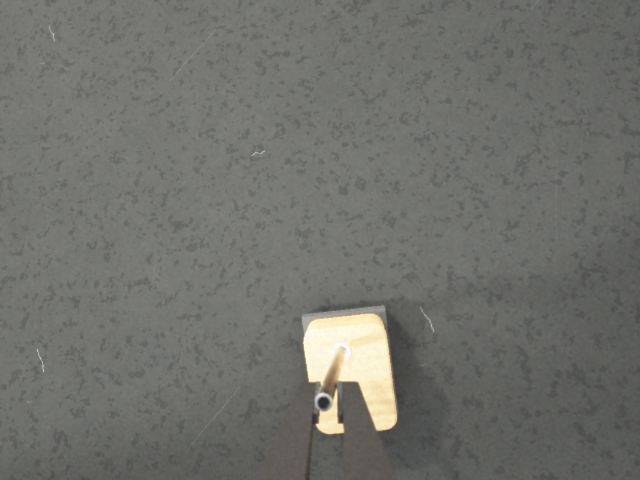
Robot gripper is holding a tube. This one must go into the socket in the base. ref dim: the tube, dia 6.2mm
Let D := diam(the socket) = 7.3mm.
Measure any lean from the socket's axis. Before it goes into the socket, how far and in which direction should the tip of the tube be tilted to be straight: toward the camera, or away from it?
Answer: 10° toward the camera
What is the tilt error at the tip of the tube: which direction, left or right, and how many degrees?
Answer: Right, 4°
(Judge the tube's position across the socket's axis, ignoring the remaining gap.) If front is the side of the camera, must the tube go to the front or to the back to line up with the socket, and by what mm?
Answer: To the back, 3.5 mm.
